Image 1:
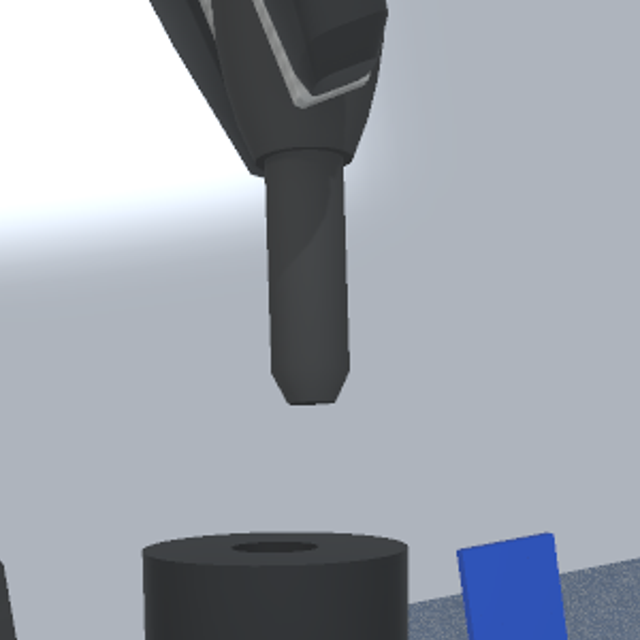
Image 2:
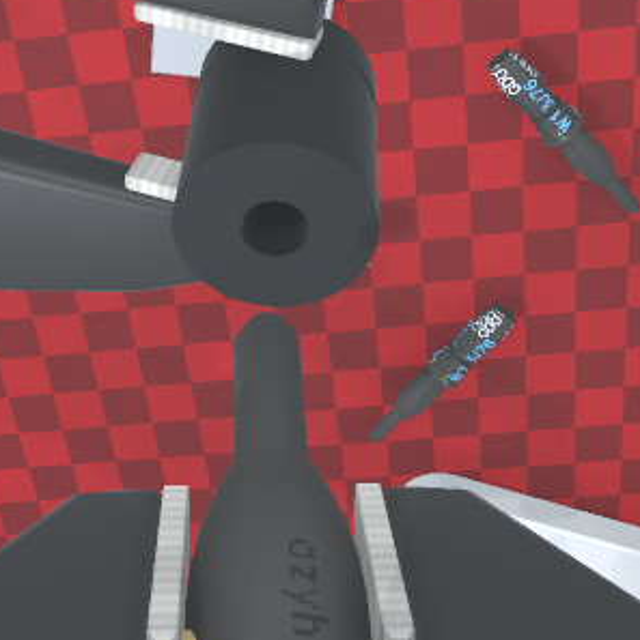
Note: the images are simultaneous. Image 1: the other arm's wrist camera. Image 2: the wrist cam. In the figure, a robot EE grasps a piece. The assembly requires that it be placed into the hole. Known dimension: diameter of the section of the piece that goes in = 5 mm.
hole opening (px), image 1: (274, 547)

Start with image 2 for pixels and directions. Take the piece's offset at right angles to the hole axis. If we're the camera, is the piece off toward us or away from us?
away from us

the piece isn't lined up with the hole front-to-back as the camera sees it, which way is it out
back, away from the camera
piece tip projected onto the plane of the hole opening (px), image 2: (272, 252)

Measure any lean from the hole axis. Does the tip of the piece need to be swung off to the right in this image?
Yes.

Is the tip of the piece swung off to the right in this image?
No.
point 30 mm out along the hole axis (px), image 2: (249, 520)
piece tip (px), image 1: (311, 403)
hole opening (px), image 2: (274, 229)
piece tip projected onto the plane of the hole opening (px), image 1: (313, 545)
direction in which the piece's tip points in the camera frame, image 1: [0.03, 1.00, 0.02]
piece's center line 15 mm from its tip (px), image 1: (304, 166)
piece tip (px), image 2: (266, 326)
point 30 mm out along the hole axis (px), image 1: (266, 66)

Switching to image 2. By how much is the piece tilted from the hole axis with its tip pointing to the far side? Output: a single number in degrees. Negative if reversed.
1

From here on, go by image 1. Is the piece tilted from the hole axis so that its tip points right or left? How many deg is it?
right, 1°
